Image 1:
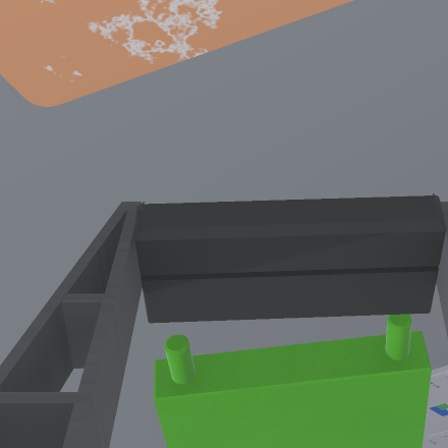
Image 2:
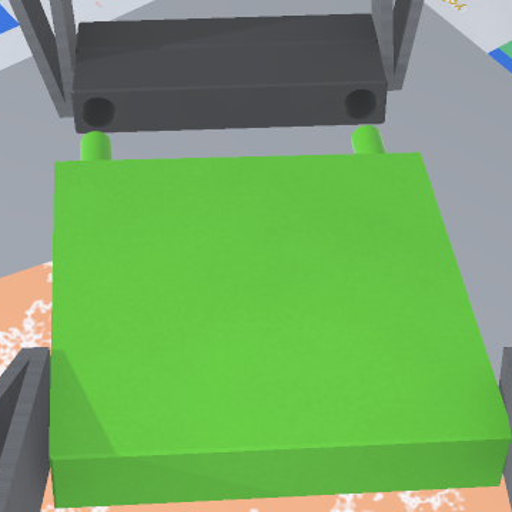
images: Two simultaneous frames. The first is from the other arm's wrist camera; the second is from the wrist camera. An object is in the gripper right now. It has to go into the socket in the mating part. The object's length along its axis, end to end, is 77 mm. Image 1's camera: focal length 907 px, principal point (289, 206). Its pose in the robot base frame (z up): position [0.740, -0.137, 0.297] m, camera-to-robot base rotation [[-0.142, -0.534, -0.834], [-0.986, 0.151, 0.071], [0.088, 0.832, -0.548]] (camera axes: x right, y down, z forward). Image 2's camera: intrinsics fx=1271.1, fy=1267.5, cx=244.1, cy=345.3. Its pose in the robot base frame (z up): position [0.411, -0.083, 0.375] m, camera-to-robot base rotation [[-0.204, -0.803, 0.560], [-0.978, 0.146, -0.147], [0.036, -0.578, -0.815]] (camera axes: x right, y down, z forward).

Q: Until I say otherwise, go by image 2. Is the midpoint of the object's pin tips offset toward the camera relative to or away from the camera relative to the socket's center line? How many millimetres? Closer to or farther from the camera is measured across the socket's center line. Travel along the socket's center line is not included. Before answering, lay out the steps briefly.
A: Image 2: leading end at (232, 138), socket at (230, 108)
Image 1: leading end at (288, 330), socket at (289, 301)
Let g be the gap along the axis, d the offset away from image 2's camera, and s the offset to the right in image 2
s ≈ 0.0 mm
In image 2 it looks 5.2 mm out along the axis: 0.54 g + 0.84 d = 5.2
In image 1 it looks 6.2 mm out along the axis: 0.63 g - 0.78 d - 0.03 s = 6.2
Solving: g = 9.7 mm, d = -0.1 mm
Answer: Toward, 0.1 mm
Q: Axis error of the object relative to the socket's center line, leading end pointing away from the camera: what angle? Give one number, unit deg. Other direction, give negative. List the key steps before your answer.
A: Leading end at (232, 138)
50 mm back along its center line: (262, 334)
If it were straight, that would be at (243, 331)
The difference has a component of 4.0 px away from the camera
At about 4.95 px/mm, that's 4.0 / 4.95 = 0.8 mm
Its back end leans asin(0.8 / 50) = 1° that way, so its leading end points toward the camera
Answer: -1
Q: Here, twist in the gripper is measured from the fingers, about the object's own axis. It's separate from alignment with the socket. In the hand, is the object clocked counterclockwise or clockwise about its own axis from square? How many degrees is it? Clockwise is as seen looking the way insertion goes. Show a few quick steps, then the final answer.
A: Across its leading end, its midline runs from (81, 142) to (379, 135)
Square in the fingers, that would run from (81, 149) to (380, 128)
So it's rolled about 3° clockwise
Answer: Clockwise, 3 degrees
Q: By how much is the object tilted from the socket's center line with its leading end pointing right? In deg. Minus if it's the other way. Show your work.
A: Leading end at (232, 138)
50 mm back along its center line: (262, 334)
If it were straight, that would be at (243, 331)
The difference has a component of 18.4 px right
At about 6.79 px/mm, that's 18.4 / 6.79 = 2.7 mm
Its back end leans asin(2.7 / 50) = 3° that way, so its leading end points left
Answer: -3
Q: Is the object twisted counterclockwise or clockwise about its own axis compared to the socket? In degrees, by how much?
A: Clockwise, 3 degrees
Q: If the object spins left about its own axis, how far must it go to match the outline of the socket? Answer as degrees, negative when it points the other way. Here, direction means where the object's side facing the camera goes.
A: 3
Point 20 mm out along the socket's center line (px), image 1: (288, 358)
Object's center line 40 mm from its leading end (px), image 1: (295, 427)
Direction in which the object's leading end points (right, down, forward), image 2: [-0.10, -0.70, 0.71]
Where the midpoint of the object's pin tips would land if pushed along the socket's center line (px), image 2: (230, 108)
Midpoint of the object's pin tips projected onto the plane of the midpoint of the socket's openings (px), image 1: (289, 301)
